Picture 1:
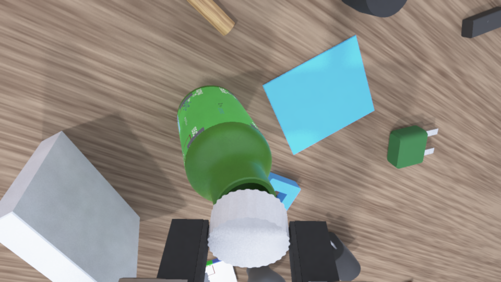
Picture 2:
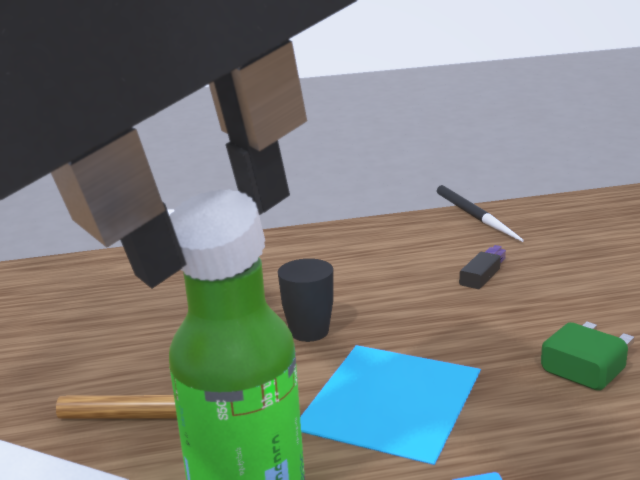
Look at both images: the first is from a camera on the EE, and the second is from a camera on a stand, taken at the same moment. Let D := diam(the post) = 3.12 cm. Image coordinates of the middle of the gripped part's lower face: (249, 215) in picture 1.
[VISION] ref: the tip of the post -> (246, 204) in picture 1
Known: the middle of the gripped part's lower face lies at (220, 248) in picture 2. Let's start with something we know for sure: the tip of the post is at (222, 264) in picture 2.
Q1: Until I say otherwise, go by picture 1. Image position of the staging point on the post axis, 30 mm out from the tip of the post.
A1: (265, 249)

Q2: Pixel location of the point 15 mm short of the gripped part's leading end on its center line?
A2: (248, 243)

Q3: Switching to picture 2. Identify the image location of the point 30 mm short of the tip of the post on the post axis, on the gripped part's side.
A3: (214, 193)

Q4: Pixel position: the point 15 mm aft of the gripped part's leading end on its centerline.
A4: (211, 219)

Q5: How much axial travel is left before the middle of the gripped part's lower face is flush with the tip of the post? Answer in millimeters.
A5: 7.2 mm

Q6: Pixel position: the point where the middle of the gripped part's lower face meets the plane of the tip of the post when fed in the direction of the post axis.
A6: (222, 265)

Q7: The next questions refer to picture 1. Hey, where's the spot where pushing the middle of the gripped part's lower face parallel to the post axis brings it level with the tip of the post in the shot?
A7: (245, 206)

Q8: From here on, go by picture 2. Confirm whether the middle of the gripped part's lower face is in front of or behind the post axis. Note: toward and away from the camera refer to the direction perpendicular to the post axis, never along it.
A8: In front

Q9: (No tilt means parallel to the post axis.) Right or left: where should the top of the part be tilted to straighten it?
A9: right

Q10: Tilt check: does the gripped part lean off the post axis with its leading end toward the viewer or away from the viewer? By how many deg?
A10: Away, 16 degrees

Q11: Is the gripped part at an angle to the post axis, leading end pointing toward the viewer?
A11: No

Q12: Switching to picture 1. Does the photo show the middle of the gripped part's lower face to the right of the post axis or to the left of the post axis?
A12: Left
